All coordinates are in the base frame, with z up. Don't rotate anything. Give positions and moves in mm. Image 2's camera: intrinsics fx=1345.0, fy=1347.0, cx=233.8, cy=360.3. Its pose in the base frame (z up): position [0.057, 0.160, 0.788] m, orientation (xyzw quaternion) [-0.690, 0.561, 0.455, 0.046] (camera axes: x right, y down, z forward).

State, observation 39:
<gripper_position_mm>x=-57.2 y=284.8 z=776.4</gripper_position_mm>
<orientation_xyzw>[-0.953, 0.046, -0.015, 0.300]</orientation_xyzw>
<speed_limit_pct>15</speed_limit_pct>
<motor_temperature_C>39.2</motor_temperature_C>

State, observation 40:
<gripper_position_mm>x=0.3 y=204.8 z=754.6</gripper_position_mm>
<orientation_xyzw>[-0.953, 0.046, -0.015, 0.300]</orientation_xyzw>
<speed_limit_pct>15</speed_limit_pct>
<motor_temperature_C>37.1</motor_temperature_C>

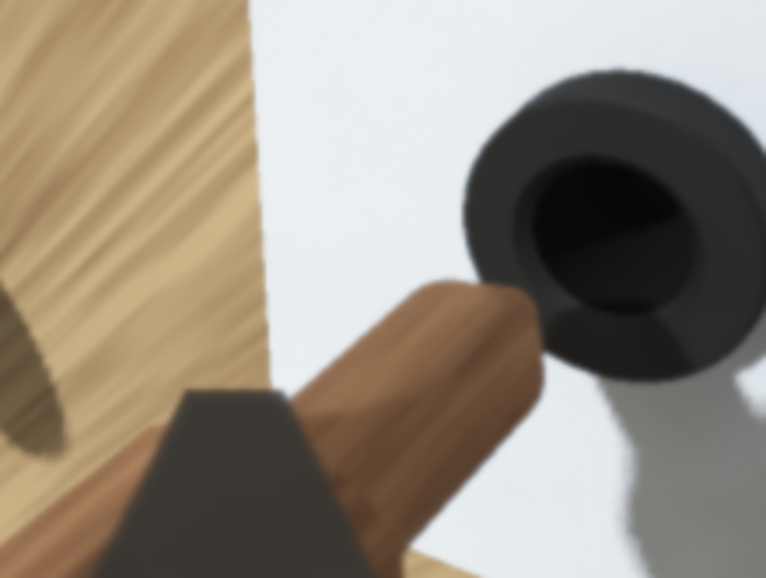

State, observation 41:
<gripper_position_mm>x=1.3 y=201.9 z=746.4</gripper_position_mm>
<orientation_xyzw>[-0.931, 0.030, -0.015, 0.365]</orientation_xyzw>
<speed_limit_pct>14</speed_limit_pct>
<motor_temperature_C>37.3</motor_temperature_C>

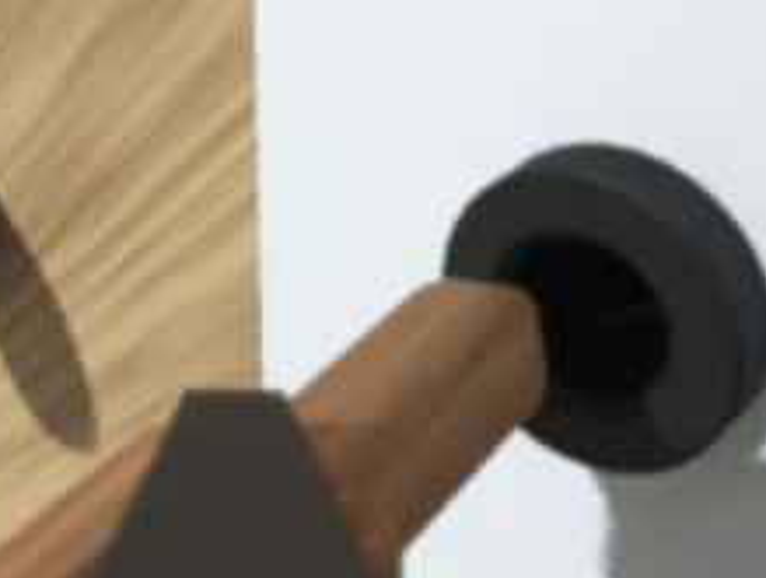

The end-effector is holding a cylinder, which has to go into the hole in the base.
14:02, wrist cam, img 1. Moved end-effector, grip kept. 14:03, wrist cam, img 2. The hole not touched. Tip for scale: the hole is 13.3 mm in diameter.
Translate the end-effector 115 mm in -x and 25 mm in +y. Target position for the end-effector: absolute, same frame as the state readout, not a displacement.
x=-113.7 y=226.9 z=746.4
